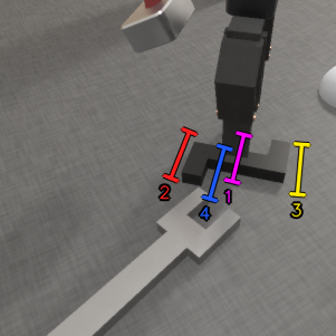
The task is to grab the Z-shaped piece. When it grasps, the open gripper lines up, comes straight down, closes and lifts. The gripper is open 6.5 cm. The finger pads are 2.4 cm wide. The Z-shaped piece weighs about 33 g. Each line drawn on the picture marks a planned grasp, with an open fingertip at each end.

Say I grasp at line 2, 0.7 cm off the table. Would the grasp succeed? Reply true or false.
false
